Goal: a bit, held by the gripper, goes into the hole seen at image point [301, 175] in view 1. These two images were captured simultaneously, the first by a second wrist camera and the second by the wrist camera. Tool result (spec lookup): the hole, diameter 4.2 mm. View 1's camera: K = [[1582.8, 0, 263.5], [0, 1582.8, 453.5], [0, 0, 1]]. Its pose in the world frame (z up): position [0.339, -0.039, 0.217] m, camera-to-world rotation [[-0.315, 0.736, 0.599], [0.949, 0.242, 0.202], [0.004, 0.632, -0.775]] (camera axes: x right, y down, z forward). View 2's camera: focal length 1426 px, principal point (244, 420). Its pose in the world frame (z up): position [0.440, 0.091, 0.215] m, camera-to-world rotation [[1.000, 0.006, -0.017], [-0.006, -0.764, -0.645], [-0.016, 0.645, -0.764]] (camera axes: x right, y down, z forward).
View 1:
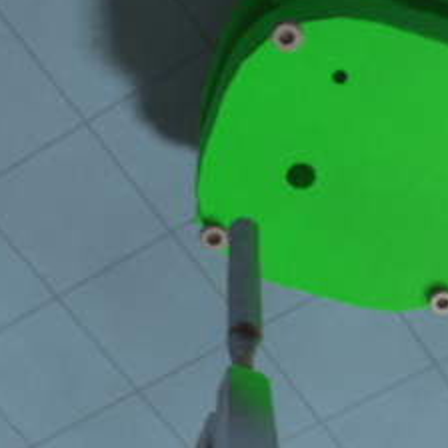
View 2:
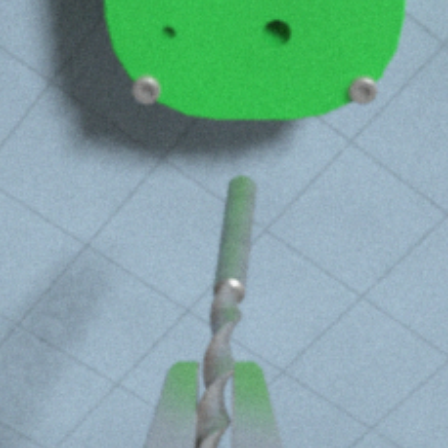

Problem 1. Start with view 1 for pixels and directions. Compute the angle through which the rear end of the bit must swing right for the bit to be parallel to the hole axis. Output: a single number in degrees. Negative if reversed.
-1

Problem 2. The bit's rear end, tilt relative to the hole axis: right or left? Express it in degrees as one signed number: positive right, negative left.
1

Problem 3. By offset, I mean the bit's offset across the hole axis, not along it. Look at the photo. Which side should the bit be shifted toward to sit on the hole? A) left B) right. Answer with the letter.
B

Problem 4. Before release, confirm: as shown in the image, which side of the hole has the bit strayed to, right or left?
Left

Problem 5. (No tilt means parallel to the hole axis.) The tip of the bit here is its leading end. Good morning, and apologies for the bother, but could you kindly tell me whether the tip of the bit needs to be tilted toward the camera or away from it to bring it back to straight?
Toward

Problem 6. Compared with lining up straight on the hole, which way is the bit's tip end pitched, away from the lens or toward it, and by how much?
Away from the lens, 3°

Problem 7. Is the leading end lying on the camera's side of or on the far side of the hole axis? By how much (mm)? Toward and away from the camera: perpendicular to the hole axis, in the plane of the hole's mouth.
7.5 mm to the camera's side

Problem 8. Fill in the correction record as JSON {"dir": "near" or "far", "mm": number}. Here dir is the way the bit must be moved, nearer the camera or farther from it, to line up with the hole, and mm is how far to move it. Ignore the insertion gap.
{"dir": "far", "mm": 7.5}
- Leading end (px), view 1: (243, 229)
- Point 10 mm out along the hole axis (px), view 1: (302, 212)
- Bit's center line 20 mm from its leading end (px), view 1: (244, 314)
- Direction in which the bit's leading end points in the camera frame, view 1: [-0.02, -0.59, 0.80]
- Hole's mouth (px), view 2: (276, 33)
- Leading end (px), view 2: (242, 186)
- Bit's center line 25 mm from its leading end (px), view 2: (228, 293)
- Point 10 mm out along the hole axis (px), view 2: (276, 64)
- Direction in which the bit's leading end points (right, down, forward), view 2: [0.07, -0.65, 0.76]
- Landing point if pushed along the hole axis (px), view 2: (245, 94)
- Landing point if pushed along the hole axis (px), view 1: (244, 128)

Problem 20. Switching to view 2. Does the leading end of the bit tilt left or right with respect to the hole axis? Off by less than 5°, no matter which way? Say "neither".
neither

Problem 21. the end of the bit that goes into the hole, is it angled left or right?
right
